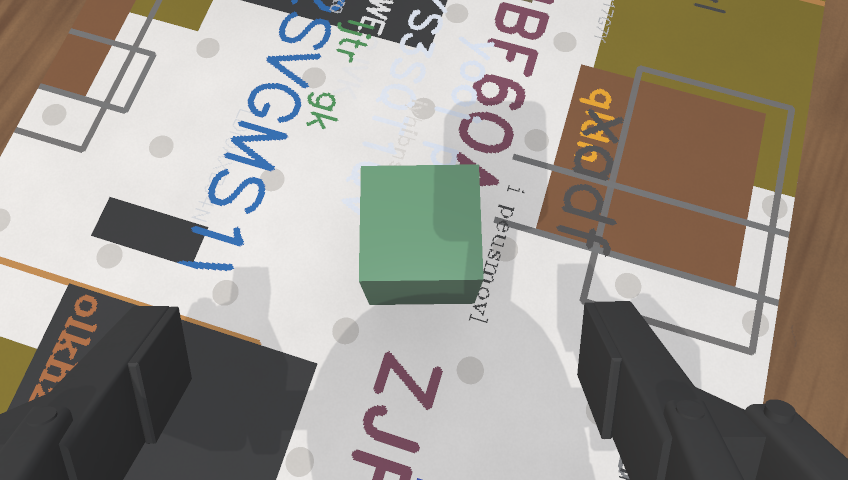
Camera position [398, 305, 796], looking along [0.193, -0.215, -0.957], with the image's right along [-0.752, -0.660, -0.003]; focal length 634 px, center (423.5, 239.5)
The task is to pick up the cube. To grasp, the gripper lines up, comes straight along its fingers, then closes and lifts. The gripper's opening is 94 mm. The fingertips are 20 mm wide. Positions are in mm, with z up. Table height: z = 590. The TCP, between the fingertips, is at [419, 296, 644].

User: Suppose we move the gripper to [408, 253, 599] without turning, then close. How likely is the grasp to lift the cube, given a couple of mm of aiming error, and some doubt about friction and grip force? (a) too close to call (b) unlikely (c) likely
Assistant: a
